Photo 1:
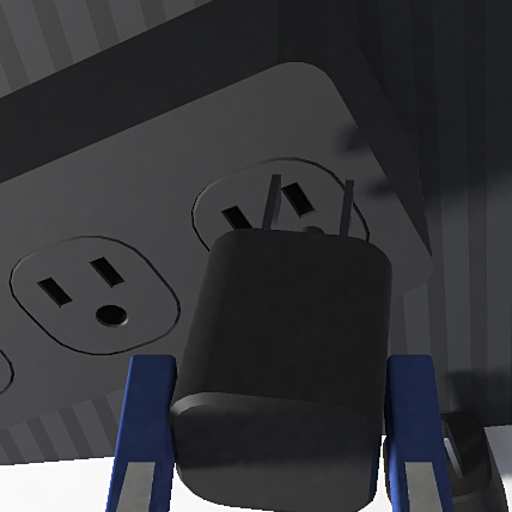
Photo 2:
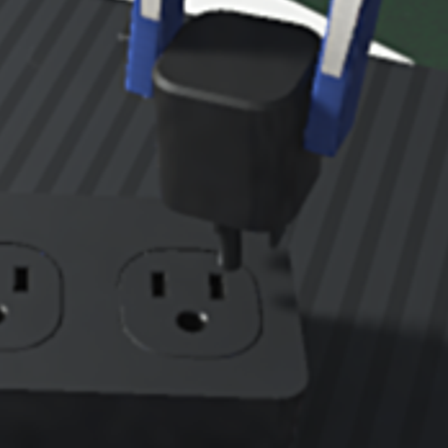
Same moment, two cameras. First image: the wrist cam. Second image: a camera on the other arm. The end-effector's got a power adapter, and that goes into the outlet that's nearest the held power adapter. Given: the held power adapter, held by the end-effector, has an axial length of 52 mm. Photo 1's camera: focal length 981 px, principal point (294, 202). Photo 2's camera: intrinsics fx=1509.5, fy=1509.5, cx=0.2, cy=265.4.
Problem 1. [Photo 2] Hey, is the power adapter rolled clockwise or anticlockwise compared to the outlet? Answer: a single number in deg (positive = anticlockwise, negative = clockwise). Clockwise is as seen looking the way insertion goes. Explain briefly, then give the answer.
Across its tip, its midline runs from (210, 240) to (272, 256)
Matched to the outlet, that would run from (208, 250) to (274, 246)
So it's rolled about 26° clockwise
=> -26
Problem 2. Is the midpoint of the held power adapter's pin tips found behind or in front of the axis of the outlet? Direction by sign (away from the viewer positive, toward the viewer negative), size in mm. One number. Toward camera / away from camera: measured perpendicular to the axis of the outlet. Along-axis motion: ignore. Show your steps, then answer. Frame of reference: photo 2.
Photo 2: tip at (241, 248), outlet at (189, 301)
Photo 1: tip at (313, 210), outlet at (281, 229)
Let g be the gap along the axis, d the offset away from photo 2's camera, and s the offset to the right in photo 2
s ≈ 9.0 mm
In photo 2 it looks 13.0 mm out along the axis: 0.71 g + 0.71 d - 0.01 s = 13.0
In photo 1 it looks -3.6 mm out along the axis: 0.67 g - 0.71 d - 0.22 s = -3.6
Solving: g = 8.3 mm, d = 10.1 mm
=> 10.1
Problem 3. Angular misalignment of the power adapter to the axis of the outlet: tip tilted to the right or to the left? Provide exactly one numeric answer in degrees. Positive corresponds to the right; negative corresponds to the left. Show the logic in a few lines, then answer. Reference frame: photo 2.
Tip at (241, 248)
50 mm back along its center line: (239, 60)
If it were straight, that would be at (274, 60)
The difference has a component of 35.0 px to the left
At about 5.23 px/mm, that's 35.0 / 5.23 = 6.7 mm
Its rear end leans asin(6.7 / 50) = 8° that way, so its tip points to the right
=> 8
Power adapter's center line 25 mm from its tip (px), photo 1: (296, 318)
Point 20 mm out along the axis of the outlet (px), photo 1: (280, 305)
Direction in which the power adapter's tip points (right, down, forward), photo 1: [0.12, -0.69, 0.72]
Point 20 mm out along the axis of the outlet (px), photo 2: (199, 233)
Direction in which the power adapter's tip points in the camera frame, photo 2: [0.12, 0.72, 0.68]
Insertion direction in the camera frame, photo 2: [-0.02, 0.72, 0.70]
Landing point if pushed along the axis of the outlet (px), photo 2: (236, 275)
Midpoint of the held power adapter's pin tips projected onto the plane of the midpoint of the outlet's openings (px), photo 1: (312, 180)
